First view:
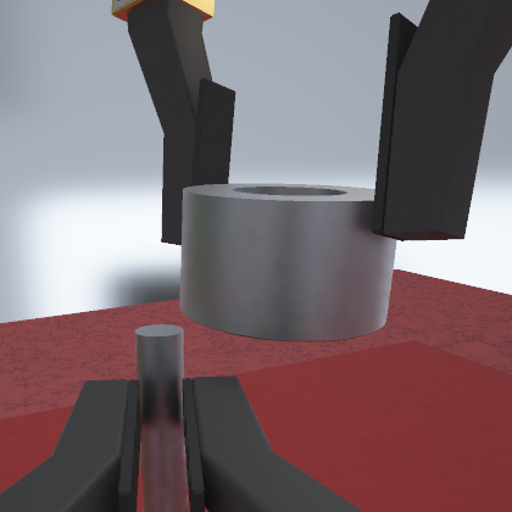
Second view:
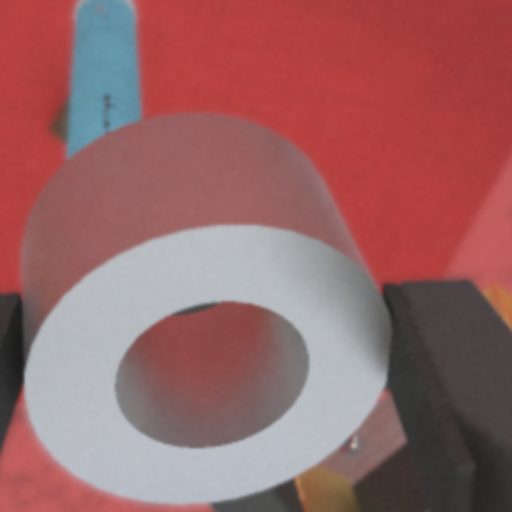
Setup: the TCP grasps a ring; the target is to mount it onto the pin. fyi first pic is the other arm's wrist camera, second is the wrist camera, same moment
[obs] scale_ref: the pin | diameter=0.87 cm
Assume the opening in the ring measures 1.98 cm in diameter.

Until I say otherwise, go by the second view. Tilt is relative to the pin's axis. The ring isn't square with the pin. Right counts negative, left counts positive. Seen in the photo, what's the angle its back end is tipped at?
-4.8°
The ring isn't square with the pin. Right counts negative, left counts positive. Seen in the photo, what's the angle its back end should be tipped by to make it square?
4.8°
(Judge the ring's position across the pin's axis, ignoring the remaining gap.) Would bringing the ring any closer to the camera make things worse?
Yes
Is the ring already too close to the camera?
Yes
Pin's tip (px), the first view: (158, 330)
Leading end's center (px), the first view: (279, 309)
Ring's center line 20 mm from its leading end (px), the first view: (287, 201)
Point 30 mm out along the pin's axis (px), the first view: (152, 157)
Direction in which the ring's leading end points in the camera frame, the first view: [-0.01, 0.96, 0.29]
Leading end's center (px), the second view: (181, 250)
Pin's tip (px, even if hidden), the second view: (105, 376)
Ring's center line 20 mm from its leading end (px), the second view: (210, 365)
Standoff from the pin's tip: 0.002 m
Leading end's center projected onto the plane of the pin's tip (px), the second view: (180, 242)
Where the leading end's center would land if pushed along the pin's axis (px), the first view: (279, 318)
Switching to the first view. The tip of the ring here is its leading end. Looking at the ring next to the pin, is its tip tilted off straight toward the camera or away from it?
Its tip is tilted off away from the camera.
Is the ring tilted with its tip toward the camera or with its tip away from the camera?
It's tilted 3.3° with its tip away from the camera.
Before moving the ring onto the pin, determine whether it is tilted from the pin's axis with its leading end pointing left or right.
Left
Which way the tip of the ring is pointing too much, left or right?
It points too much to the left.
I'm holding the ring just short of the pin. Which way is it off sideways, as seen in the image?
Right.
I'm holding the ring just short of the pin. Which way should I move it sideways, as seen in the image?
Left.
